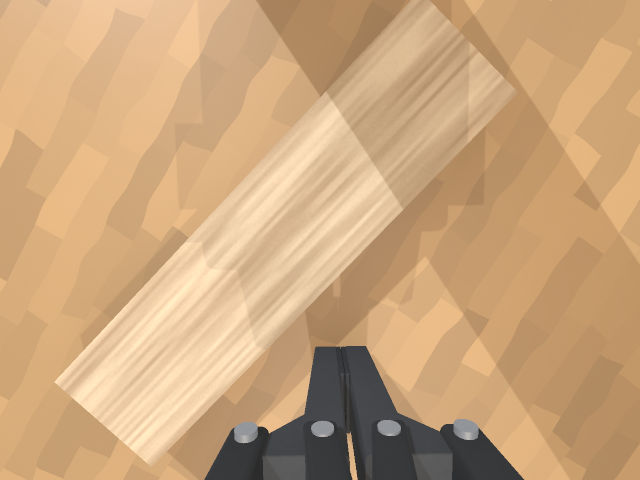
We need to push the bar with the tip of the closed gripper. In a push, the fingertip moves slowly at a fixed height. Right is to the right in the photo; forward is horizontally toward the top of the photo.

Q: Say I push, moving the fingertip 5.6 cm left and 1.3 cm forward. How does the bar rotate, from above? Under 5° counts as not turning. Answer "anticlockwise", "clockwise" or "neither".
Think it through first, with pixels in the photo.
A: The push goes from (341, 371) to (173, 333).
In the photo, it goes mostly left.
The center of mass is at (281, 239).
The push's line passes below the center of mass.
Pushing left, below the center of mass, turns it clockwise.
Answer: clockwise

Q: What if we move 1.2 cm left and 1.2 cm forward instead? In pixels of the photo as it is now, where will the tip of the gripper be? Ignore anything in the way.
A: (305, 338)
